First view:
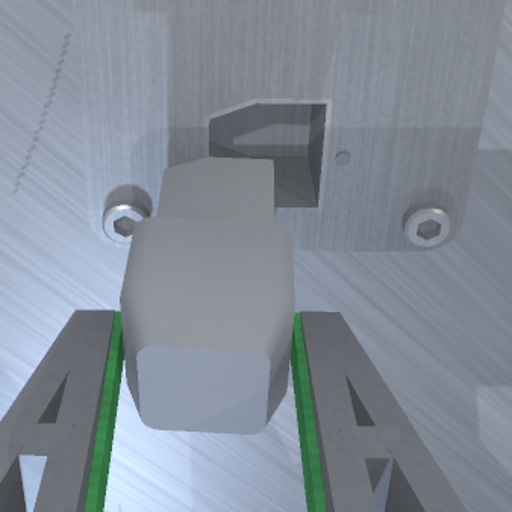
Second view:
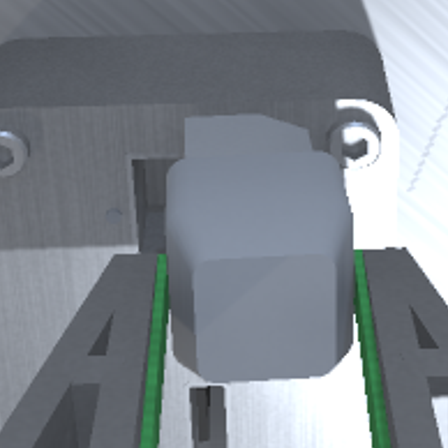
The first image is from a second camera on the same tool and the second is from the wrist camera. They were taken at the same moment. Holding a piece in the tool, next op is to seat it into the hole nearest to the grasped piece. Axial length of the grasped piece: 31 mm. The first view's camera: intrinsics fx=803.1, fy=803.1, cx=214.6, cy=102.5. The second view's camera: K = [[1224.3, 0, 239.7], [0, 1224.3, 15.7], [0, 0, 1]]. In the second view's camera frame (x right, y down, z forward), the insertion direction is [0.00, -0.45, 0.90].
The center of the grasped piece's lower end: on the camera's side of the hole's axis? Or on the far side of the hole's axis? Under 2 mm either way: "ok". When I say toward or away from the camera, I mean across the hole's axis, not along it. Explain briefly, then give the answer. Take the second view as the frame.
The second view: tip at (247, 172), hole at (197, 213)
The first view: tip at (217, 201), hole at (265, 157)
Let g be the gap along the axis, d the offset away from the second view's camera, and s the offset to the right in the second view
s ≈ 6.1 mm
In the second view it looks -5.2 mm out along the axis: 0.58 g + 0.81 d - 0.03 s = -5.2
In the first view it looks 5.4 mm out along the axis: 0.53 g - 0.84 d - 0.15 s = 5.4
Solving: g = 1.0 mm, d = -6.9 mm
So: Camera's side

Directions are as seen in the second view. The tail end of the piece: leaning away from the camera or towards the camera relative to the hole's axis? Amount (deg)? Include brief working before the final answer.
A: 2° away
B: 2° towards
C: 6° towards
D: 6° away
If it were straight, the piece would be seen about 34° from end-on
It's seen about 28° from end-on
Its tail end leans 34 - 28 = 6° towards the camera, so its tip points away from the camera
So: C

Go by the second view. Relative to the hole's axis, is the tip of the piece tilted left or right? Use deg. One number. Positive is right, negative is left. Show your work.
Tip at (247, 172)
30 mm back along its center line: (265, 313)
If it were straight, that would be at (249, 340)
The difference has a component of 14.3 px right
At about 10.06 px/mm, that's 14.3 / 10.06 = 1.4 mm
Its tail end leans asin(1.4 / 30) = 3° that way, so its tip points left
So: -3
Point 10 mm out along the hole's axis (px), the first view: (270, 198)
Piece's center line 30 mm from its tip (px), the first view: (203, 383)
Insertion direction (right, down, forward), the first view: [0.00, -0.47, 0.88]
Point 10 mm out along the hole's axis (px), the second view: (195, 263)
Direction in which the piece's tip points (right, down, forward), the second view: [-0.05, -0.34, 0.94]
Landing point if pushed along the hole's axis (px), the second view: (247, 167)
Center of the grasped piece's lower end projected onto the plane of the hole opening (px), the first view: (217, 196)

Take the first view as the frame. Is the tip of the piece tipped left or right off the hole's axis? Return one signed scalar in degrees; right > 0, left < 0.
+3

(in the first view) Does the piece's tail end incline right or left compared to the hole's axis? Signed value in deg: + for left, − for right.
+3
